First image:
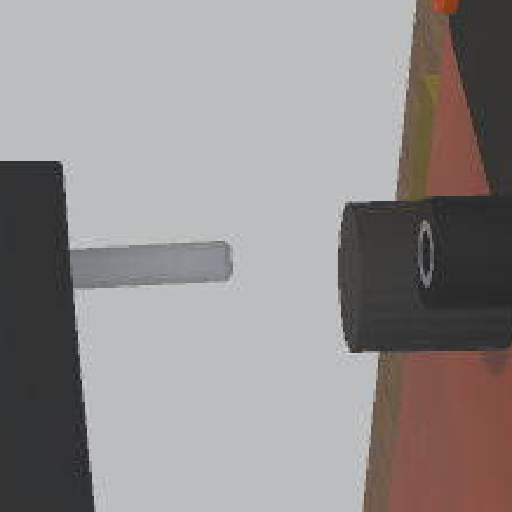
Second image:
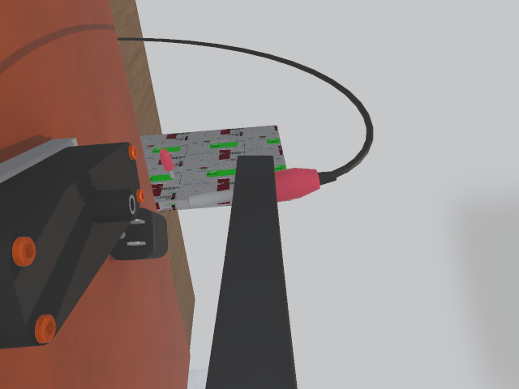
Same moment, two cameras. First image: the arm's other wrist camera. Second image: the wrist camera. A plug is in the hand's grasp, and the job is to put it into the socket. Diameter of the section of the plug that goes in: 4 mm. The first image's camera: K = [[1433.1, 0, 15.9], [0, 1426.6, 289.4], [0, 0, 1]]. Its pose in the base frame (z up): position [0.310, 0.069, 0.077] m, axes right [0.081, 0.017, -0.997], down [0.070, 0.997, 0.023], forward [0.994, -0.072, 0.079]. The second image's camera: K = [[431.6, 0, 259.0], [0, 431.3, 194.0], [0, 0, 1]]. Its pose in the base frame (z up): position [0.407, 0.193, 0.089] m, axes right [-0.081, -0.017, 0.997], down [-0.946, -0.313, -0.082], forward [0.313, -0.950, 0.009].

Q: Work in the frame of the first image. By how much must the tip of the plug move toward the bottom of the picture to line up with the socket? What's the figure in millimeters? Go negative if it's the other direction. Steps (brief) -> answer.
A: Leading end at (231, 260), socket at (426, 253)
Gap along the axis ≈ 18.9 mm
Pushed straight in, it lands at (428, 255)
Its miss has a component of 2.4 px toward the bottom of the picture
Scale that way ≈ 10.25 px/mm
Offset = 2.4 / 10.25 = 0.2 mm
Answer: -0.2
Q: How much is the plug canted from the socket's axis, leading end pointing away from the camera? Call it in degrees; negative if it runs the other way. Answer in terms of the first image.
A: -6
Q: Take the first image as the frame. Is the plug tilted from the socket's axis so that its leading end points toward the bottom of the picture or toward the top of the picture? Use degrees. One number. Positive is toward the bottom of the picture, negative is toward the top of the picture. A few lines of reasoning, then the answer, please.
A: Leading end at (231, 260)
10 mm back along its center line: (129, 266)
If it were straight, that would be at (128, 263)
The difference has a component of 3.0 px toward the bottom of the picture
At about 10.09 px/mm, that's 3.0 / 10.09 = 0.3 mm
Its back end leans asin(0.3 / 10) = 2° that way, so its leading end points toward the top of the picture
Answer: -2
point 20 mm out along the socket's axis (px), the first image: (219, 258)
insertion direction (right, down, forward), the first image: [1.00, -0.02, -0.08]
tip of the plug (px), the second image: (188, 202)
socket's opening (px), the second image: (132, 204)
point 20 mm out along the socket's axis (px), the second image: (191, 199)
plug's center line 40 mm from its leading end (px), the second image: (306, 181)
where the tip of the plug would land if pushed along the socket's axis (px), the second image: (131, 207)
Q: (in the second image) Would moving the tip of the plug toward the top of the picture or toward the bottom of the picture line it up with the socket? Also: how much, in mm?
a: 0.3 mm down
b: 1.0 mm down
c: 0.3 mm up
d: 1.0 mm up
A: d
